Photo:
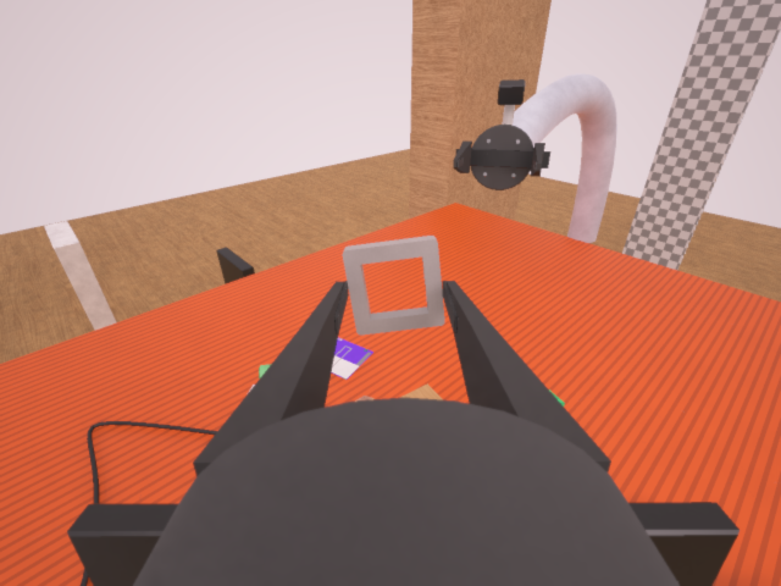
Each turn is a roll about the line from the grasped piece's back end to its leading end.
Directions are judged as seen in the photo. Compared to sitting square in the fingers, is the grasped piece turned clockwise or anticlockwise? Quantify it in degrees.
anticlockwise, 7°
